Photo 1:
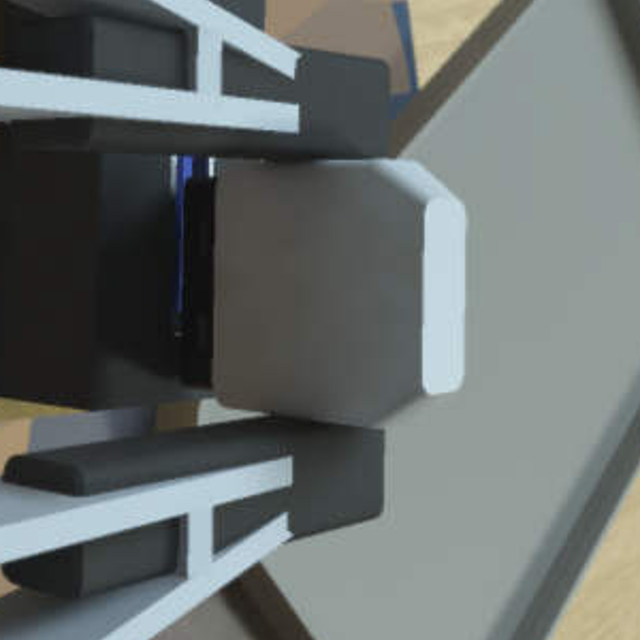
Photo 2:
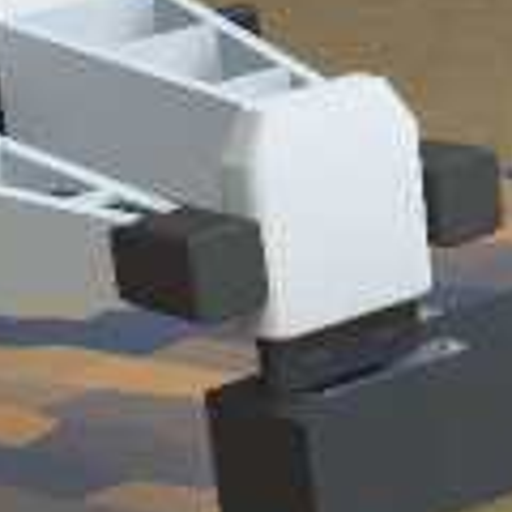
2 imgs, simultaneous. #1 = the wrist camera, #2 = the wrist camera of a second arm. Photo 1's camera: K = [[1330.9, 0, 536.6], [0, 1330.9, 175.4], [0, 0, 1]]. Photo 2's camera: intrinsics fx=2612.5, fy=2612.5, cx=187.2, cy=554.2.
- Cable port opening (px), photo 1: (190, 228)
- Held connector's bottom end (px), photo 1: (195, 281)
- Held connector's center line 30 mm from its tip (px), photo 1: (401, 293)
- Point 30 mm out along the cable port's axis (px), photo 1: (394, 233)
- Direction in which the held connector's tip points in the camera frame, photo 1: [-0.82, 0.01, 0.57]
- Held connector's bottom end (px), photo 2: (343, 370)
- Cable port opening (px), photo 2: (381, 367)
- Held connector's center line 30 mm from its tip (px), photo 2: (316, 135)
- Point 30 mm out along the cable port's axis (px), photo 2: (356, 135)
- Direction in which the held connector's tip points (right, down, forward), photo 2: [0.13, 0.93, 0.36]
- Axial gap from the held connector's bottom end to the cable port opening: 1.2 mm
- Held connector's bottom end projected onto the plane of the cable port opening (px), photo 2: (344, 380)
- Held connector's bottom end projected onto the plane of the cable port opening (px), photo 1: (187, 280)

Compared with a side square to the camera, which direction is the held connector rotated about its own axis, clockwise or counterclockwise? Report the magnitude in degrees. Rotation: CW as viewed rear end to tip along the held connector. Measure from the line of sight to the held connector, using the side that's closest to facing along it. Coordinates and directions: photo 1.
Counterclockwise, 4.5°
